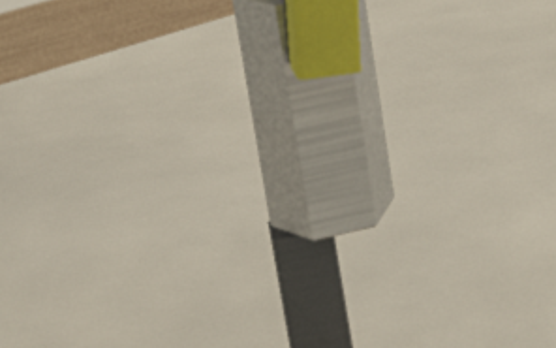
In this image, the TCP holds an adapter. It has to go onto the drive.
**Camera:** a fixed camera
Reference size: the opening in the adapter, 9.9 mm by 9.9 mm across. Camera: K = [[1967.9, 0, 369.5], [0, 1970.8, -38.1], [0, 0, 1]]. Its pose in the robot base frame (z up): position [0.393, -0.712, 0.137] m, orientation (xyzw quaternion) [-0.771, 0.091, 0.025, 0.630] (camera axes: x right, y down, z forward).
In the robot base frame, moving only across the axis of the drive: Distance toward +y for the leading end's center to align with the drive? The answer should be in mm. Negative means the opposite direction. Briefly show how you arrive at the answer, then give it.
Move to the right ≈ -5.3 mm, along [1.00, -0.03, 0.00]
Move further from the camera ≈ -0.1 mm, along [0.03, 1.00, 0.00]
y: -5.3 × -0.03 + -0.1 × 1.0 = 0.1 mm
Final answer: 0.1
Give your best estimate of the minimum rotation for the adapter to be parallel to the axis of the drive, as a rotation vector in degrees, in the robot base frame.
[-6, 0, 0]
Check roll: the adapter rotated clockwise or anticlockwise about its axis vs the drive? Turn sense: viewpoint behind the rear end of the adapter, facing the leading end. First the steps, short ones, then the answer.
Across its leading end, its midline runs from (274, 226) to (390, 199)
Matched to the drive, that would run from (273, 223) to (392, 202)
So it's rolled about 6° anticlockwise
Final answer: anticlockwise
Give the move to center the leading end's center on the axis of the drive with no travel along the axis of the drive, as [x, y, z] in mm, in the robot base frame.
[-5.3, 0.1, 0.0]
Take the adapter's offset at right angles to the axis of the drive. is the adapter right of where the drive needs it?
yes
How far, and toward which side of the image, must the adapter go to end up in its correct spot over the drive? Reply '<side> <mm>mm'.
left 5.3mm
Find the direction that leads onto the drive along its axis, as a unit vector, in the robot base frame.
[0.00, 0.00, -1.00]
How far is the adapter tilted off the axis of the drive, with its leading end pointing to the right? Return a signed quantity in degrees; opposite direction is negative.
0
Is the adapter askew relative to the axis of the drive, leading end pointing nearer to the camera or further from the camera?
further
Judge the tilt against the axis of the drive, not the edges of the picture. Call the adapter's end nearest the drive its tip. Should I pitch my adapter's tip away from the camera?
No.
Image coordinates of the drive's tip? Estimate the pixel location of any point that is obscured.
(300, 224)
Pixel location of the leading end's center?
(333, 212)
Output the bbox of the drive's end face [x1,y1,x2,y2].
[267, 209, 333, 240]
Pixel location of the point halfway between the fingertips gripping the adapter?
(307, 40)
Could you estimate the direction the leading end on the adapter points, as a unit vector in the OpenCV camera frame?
[0.14, 0.94, 0.30]
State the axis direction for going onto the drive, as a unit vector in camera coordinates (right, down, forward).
[0.15, 0.97, 0.20]
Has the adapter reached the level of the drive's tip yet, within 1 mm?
yes
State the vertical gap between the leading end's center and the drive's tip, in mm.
0.9 mm
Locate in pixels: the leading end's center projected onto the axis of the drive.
(299, 219)
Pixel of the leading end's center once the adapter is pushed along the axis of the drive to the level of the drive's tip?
(334, 218)
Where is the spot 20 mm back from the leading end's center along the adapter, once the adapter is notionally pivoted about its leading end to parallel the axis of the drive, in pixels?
(312, 87)
